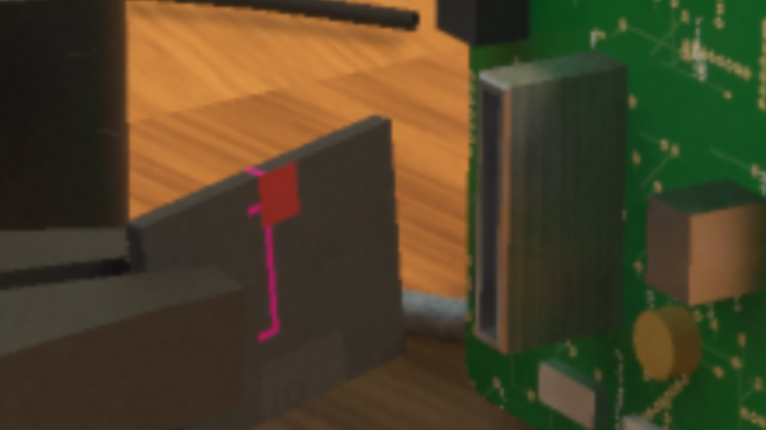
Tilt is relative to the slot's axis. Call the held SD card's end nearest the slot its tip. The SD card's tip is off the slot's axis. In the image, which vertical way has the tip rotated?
Up
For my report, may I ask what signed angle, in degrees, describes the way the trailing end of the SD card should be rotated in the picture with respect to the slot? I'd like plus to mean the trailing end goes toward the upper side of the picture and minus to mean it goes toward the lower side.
+10.2°
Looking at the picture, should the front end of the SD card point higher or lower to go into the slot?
lower
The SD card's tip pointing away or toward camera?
away
